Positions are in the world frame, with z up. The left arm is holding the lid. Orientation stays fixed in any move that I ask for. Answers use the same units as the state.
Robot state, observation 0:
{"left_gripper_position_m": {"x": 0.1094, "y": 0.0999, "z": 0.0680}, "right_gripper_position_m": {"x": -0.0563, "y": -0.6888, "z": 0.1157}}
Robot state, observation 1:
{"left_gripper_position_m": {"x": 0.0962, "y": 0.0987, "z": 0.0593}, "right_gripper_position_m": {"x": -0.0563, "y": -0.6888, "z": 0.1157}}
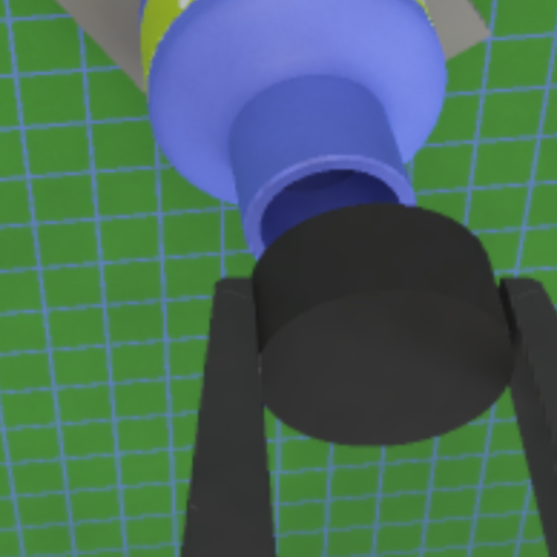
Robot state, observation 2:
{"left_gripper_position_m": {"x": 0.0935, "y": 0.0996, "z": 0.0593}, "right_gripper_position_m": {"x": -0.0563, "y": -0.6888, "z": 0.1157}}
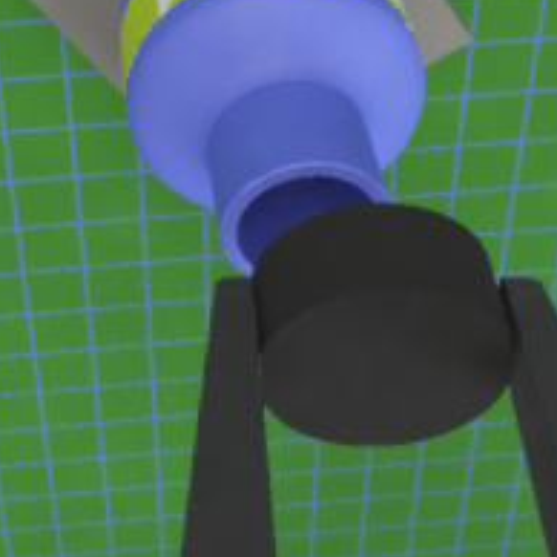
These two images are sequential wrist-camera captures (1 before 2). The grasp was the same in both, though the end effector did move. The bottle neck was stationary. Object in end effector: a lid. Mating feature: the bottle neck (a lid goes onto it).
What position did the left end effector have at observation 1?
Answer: {"x": 0.0962, "y": 0.0987, "z": 0.0593}
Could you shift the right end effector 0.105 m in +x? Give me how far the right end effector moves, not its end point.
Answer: {"x": 0.1050, "y": 0.0000, "z": 0.0000}
